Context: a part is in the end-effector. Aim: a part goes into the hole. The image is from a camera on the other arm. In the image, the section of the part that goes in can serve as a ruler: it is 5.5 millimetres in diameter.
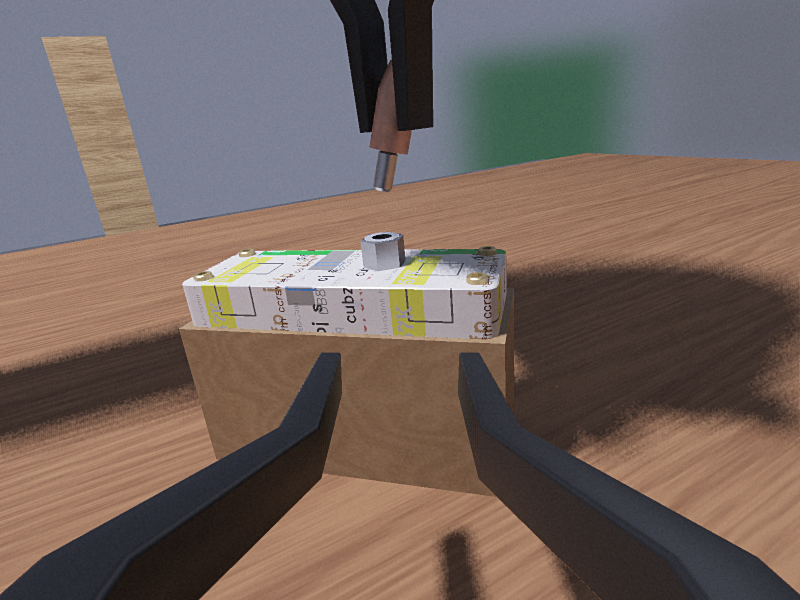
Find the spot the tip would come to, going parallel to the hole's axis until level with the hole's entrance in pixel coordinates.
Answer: [386, 236]

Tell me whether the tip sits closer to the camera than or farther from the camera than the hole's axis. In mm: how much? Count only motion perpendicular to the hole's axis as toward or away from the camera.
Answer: 0 mm

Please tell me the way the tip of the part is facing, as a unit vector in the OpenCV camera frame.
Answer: [-0.18, 0.92, 0.35]

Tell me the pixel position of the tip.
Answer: [382, 190]

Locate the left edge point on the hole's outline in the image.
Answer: [371, 237]

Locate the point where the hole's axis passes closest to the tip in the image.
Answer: [377, 190]

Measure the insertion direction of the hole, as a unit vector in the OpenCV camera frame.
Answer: [0.09, 0.92, 0.37]

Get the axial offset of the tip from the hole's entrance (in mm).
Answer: 13 mm

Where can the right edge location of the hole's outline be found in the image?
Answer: [392, 235]

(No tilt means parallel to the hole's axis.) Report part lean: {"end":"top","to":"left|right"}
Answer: {"end":"top","to":"right"}

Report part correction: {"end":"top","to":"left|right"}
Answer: {"end":"top","to":"left"}

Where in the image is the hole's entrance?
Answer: [381, 236]

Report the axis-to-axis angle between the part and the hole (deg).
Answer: 15°
